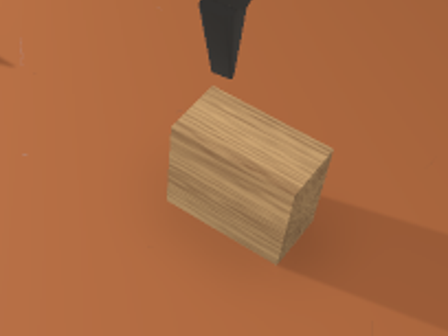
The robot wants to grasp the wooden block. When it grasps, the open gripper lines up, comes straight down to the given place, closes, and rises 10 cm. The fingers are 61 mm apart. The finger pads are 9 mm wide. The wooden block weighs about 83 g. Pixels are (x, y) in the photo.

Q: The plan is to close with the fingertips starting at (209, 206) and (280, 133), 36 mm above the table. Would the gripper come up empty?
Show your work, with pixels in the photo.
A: Way in: clear.
The fingers overlap it by 21 mm from their tips.
Width at the pads: 35 mm
Once gripped, the pads press on it head-on.
Weight: about 83 g
Center of mass: (245, 176), 1 mm horizontally from the middle of where it's gripped
The pads can hold that.
Answer: No.
